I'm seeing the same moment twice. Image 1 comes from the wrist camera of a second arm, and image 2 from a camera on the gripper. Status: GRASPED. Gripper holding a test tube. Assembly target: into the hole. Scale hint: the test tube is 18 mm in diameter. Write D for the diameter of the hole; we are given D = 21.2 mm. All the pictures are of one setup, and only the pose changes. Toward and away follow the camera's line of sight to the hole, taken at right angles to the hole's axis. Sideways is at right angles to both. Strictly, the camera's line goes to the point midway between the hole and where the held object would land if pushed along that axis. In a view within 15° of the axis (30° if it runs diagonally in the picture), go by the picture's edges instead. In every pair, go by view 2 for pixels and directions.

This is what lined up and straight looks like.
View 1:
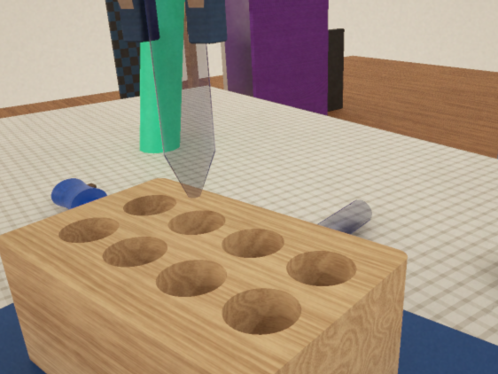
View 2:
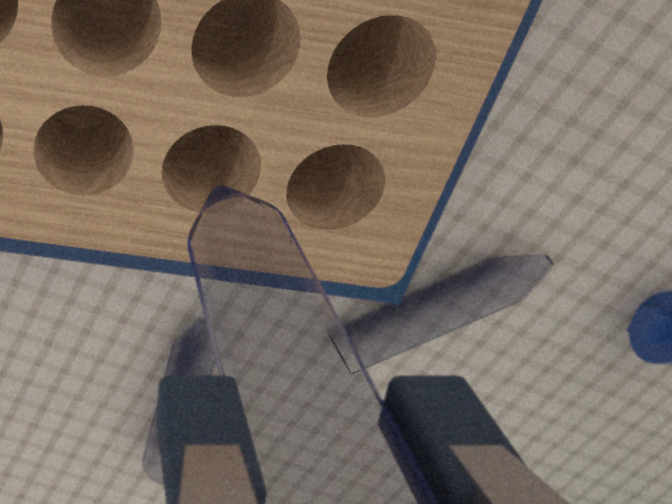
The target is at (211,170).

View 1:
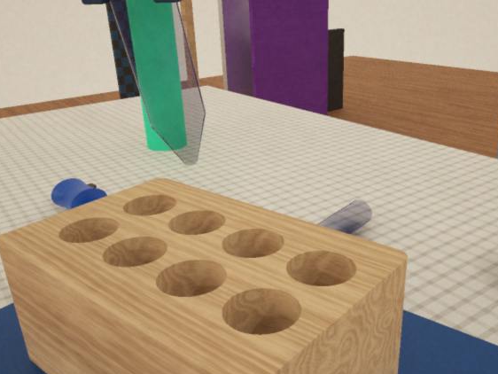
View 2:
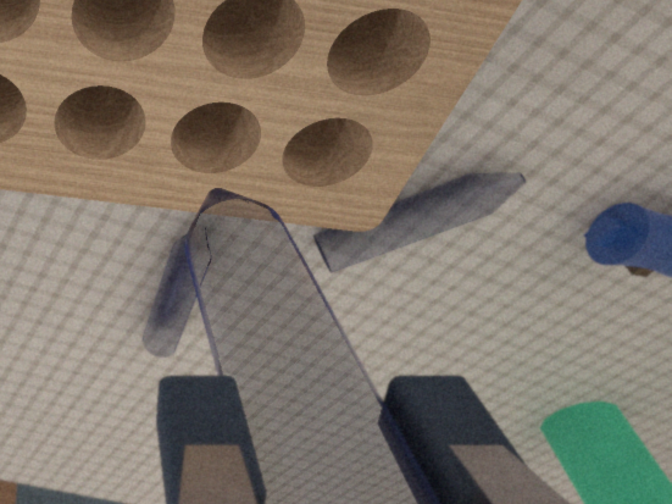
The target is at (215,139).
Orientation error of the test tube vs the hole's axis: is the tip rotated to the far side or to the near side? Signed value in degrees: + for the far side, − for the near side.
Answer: 12.7
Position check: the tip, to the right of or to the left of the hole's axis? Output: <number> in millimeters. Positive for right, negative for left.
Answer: -2.6
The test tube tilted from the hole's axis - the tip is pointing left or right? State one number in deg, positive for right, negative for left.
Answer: -4.6
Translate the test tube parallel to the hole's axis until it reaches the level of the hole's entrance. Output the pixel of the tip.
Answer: (199,122)
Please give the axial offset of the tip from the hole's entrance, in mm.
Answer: 25.4

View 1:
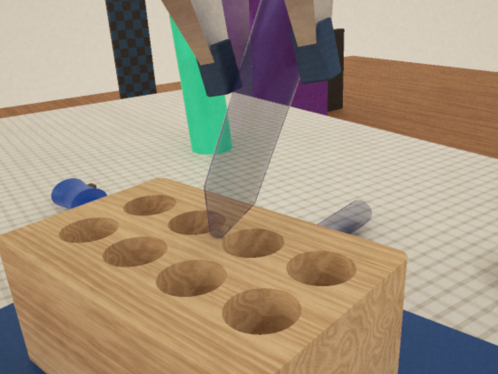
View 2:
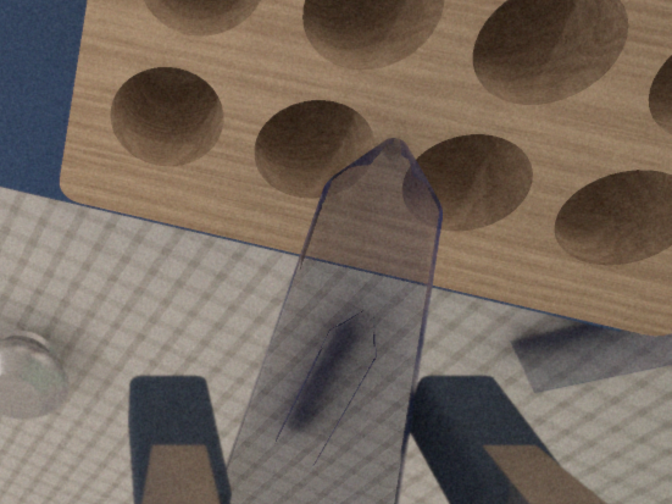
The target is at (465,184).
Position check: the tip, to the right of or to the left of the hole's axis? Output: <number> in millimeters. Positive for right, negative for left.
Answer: -7.5
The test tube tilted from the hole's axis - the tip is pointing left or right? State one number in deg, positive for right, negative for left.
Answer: 20.7
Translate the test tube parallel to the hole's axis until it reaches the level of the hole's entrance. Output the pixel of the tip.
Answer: (393,145)
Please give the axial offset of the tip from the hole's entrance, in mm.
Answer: 1.0

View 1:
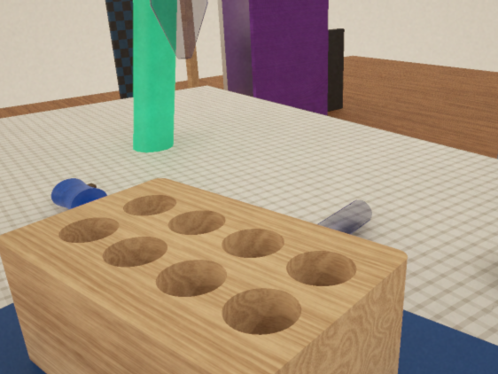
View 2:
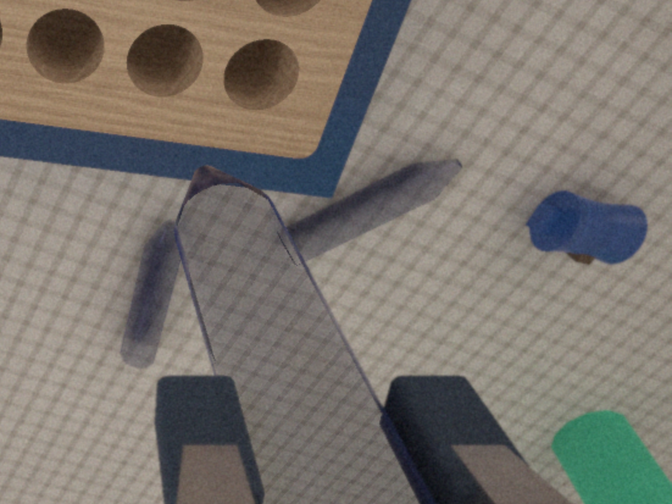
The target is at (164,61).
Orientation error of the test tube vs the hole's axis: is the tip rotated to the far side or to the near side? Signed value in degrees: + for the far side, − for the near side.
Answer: -3.1
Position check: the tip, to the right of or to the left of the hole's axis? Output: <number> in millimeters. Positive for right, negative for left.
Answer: -0.9
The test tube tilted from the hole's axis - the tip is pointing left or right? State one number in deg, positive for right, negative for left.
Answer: -0.6
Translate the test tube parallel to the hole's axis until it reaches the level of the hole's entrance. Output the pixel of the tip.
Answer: (164,68)
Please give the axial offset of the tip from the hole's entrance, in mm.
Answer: 58.0

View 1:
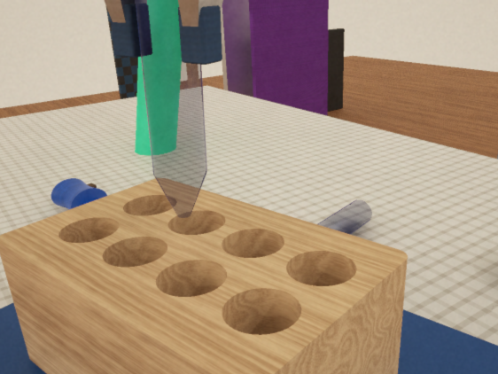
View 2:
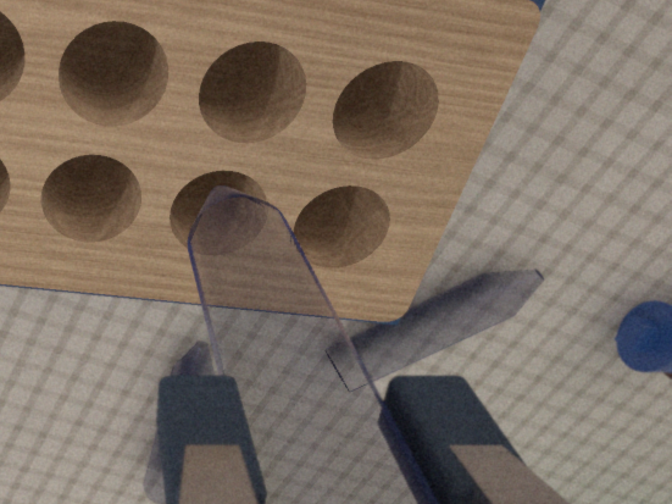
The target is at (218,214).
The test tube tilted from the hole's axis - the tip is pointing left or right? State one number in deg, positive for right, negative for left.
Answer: 2.0
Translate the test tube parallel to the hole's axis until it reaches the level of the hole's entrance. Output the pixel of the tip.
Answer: (213,179)
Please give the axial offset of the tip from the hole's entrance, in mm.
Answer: 6.7

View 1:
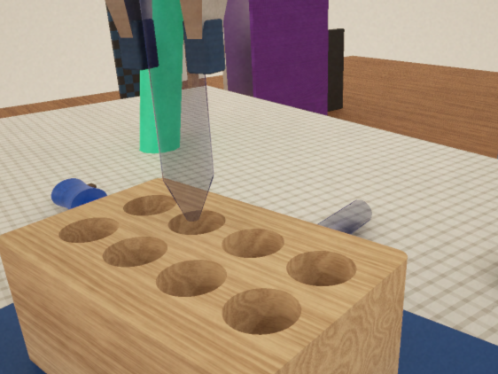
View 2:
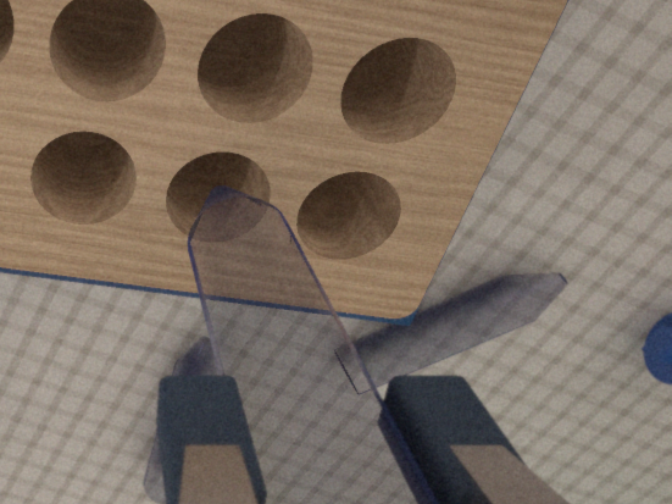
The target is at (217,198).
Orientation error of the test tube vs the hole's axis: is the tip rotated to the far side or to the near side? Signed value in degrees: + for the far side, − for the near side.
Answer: 0.0
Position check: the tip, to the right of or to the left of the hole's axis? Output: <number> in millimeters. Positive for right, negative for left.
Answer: 0.8
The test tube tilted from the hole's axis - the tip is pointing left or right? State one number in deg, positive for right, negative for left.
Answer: 0.0
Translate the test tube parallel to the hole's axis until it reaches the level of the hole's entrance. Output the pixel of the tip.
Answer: (218,189)
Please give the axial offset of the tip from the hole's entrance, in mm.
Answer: 2.1
